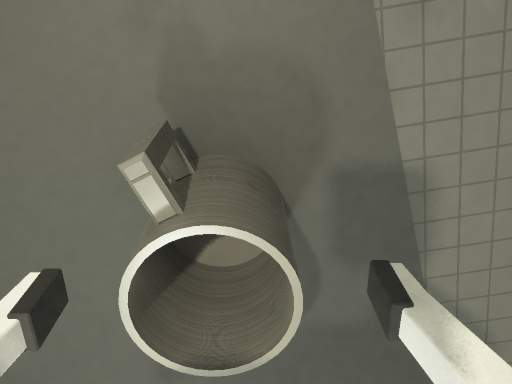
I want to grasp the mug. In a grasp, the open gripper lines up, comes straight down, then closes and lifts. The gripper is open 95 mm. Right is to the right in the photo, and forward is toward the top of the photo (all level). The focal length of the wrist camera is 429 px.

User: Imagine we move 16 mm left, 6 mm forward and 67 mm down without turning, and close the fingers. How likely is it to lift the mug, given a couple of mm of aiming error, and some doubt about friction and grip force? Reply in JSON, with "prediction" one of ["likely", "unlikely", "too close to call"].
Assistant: {"prediction": "likely"}

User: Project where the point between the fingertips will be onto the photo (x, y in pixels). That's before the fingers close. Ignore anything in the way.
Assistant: (191, 184)

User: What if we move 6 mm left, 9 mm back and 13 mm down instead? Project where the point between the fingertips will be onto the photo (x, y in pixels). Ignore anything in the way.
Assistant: (204, 281)

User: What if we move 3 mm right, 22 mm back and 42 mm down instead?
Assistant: (231, 266)
